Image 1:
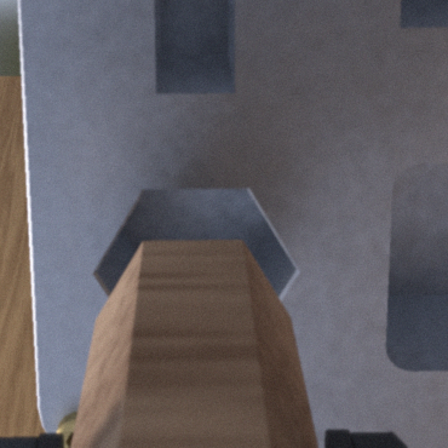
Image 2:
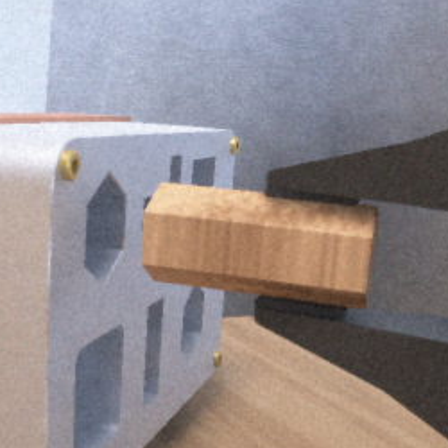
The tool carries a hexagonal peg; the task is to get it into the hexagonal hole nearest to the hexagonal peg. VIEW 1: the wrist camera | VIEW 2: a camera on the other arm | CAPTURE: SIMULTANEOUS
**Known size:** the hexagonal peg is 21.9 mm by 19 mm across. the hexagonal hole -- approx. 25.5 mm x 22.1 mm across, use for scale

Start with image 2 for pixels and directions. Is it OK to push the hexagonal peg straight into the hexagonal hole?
Yes. It's lined up and straight, so slide it straight in.
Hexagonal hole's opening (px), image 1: (196, 272)
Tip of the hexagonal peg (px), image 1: (193, 318)
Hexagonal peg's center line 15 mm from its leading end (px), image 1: (194, 411)
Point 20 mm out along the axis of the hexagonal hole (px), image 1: (198, 376)
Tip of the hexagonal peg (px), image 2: (157, 232)
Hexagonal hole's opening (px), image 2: (106, 229)
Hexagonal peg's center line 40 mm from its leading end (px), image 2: (339, 254)
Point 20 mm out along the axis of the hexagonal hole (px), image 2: (192, 239)
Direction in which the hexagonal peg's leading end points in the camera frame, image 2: [-0.96, -0.14, 0.23]
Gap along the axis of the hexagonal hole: 11.5 mm
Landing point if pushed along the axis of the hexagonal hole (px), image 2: (108, 226)
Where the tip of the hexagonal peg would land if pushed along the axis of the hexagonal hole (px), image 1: (193, 264)
